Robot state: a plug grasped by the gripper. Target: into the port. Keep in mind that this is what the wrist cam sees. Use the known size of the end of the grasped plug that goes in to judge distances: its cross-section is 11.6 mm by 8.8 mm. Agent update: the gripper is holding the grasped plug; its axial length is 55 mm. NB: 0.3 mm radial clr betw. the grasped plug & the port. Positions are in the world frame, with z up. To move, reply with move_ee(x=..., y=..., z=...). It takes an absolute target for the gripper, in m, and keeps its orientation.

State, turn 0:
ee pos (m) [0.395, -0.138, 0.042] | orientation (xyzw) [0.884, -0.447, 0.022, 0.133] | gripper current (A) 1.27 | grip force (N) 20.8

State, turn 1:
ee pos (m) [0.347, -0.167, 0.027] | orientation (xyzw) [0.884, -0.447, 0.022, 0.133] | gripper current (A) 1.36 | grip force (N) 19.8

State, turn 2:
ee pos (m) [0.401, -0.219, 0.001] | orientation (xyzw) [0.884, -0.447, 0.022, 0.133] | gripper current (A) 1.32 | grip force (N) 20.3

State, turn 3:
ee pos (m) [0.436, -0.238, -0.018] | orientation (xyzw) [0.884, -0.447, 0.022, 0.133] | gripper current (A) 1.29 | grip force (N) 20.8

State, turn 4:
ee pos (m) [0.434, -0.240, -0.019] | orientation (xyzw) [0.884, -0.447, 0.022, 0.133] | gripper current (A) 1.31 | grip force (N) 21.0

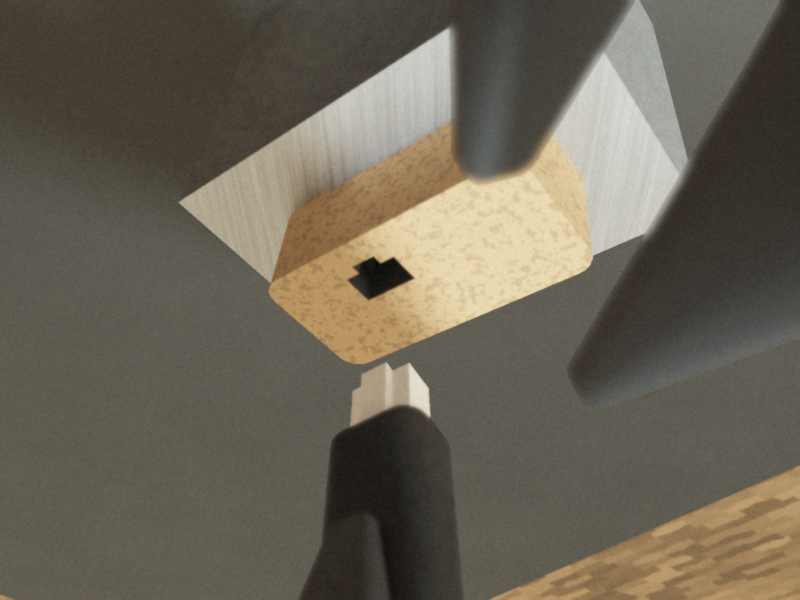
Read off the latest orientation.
[0.884, -0.447, 0.022, 0.133]

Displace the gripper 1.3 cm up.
move_ee(x=0.434, y=-0.240, z=-0.006)
